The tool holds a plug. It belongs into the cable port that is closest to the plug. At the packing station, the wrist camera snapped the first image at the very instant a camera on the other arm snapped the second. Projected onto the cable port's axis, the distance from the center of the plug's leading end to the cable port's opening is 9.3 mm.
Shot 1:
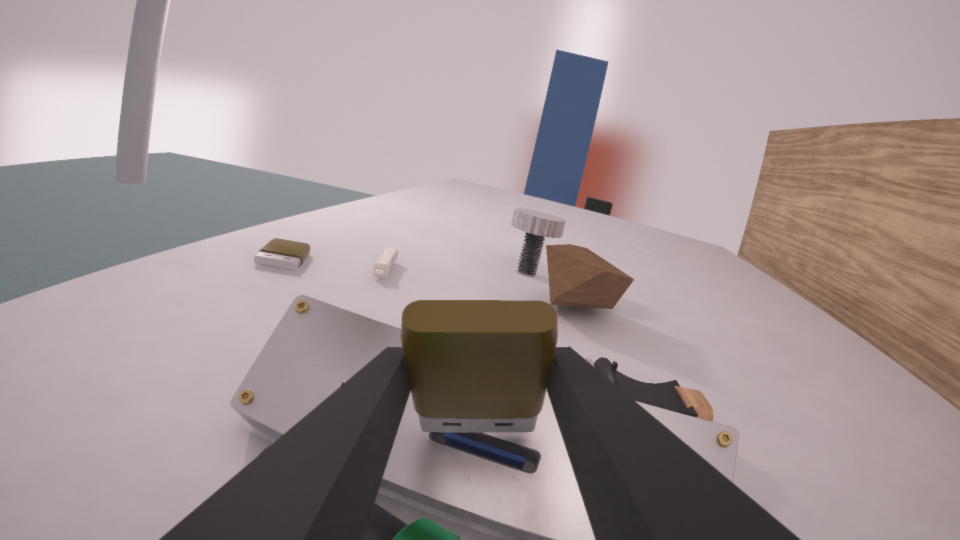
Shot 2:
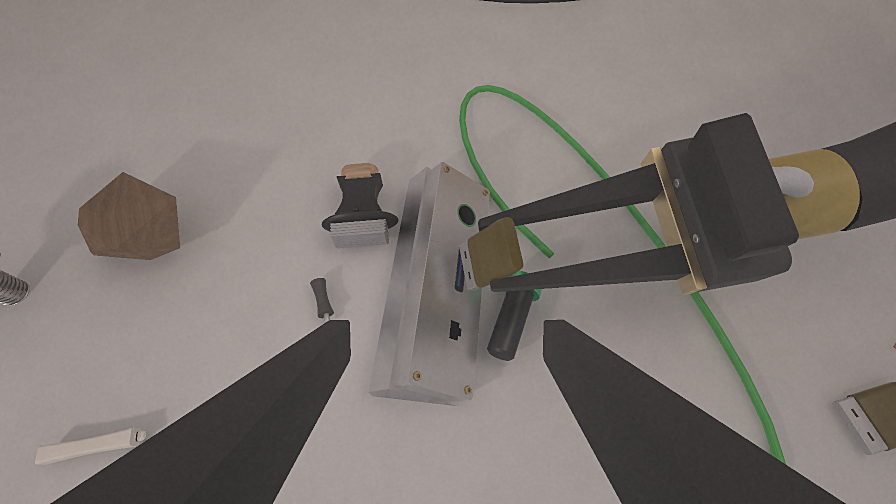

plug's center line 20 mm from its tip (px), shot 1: [478, 388]

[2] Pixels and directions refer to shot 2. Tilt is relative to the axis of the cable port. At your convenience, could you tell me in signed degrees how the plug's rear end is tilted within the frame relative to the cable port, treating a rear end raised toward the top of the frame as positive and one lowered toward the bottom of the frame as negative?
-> +3°

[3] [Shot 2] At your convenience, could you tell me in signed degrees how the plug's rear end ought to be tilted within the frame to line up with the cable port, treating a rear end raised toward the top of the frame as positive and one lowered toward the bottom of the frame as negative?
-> -3°
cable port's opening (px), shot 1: [484, 446]
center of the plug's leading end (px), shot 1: [477, 424]

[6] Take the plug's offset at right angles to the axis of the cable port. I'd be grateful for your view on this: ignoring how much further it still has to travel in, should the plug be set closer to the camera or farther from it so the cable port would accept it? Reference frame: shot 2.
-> farther

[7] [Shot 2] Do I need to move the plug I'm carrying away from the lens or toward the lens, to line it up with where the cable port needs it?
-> I need to move it away from the lens.
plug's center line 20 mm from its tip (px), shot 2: [484, 258]
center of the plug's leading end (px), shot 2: [466, 267]
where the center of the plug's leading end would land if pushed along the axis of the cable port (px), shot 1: [478, 434]

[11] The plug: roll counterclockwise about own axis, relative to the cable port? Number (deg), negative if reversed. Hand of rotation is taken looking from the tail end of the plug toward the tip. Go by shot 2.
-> 20

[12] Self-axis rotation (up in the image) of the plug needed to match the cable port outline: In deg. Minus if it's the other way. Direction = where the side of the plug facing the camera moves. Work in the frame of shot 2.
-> 20
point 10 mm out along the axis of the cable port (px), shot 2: [470, 264]
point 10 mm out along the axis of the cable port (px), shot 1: [484, 435]
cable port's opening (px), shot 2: [461, 268]
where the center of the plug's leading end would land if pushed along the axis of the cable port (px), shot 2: [457, 271]

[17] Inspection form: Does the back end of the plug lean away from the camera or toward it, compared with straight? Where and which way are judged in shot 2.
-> The back end leans 6° toward the camera.

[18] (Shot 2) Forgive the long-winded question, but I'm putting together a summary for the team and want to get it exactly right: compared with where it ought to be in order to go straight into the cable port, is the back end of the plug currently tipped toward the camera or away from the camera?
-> Toward
